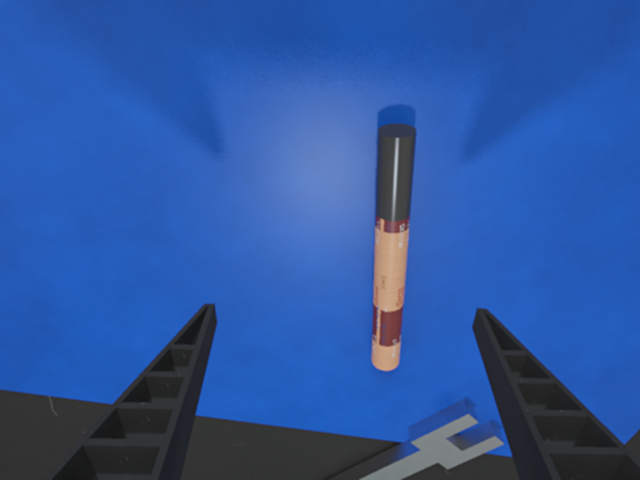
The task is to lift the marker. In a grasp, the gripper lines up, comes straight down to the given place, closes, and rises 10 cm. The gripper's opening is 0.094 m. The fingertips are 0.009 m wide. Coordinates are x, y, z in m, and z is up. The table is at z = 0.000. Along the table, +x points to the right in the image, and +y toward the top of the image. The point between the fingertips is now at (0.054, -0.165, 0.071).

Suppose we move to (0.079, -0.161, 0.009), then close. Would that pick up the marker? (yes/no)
yes
